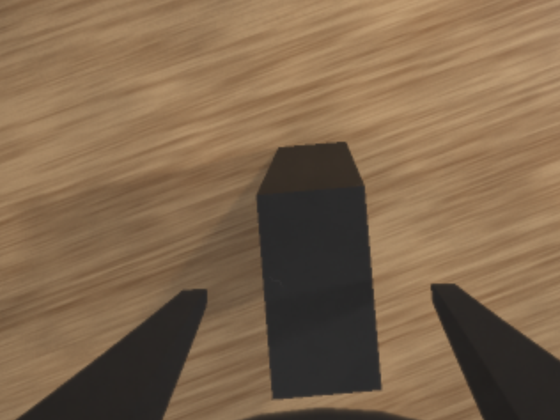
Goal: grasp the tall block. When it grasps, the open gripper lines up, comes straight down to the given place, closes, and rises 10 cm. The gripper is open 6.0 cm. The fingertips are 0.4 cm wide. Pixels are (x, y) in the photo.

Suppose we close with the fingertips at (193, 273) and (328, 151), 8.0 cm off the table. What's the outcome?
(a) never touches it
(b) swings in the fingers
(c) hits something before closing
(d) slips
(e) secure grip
d
